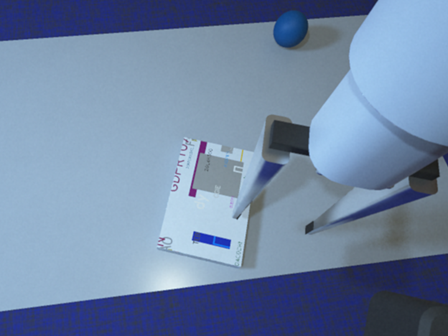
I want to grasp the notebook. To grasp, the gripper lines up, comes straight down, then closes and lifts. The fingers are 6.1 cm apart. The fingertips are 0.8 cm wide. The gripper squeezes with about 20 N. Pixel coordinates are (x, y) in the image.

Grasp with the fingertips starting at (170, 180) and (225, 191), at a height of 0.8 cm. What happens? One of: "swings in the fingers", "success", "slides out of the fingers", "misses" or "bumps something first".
bumps something first
